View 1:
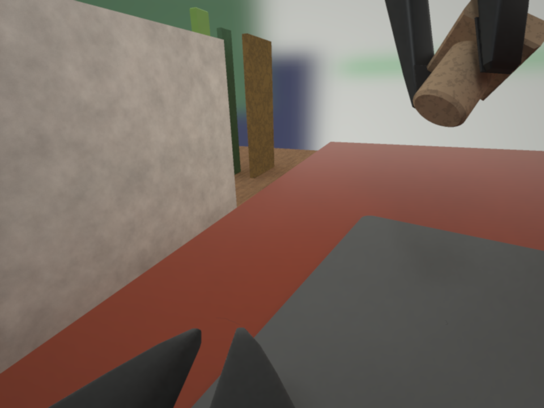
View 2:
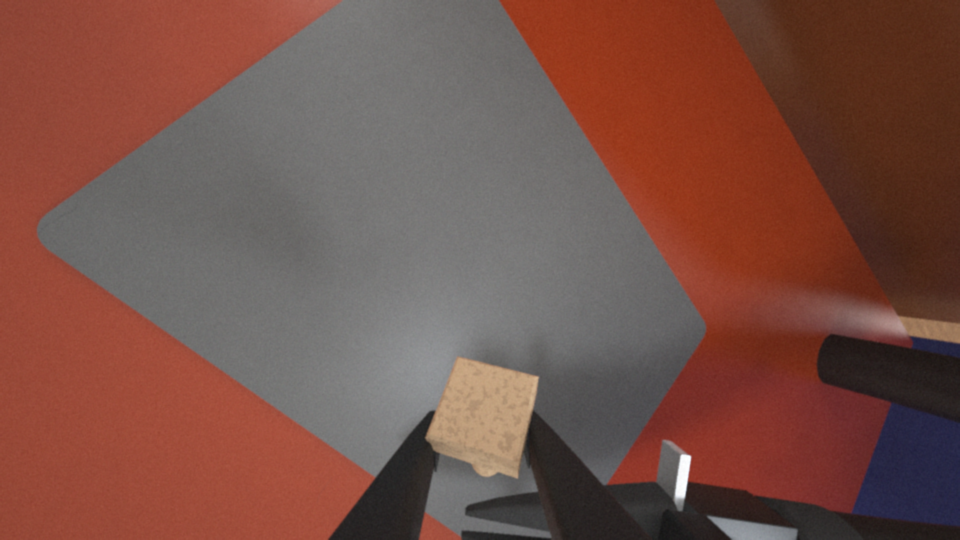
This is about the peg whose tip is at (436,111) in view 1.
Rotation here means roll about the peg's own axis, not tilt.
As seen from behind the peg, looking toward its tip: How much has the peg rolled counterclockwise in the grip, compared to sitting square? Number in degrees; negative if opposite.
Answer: -19
